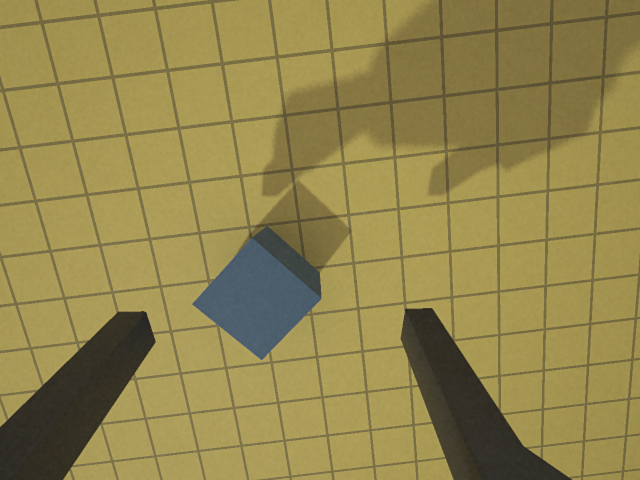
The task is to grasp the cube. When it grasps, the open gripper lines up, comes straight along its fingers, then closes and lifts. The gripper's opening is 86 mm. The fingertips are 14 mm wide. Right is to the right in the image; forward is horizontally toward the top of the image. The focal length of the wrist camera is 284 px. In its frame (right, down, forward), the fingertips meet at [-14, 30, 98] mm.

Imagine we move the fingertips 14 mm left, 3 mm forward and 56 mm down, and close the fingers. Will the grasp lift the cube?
Yes
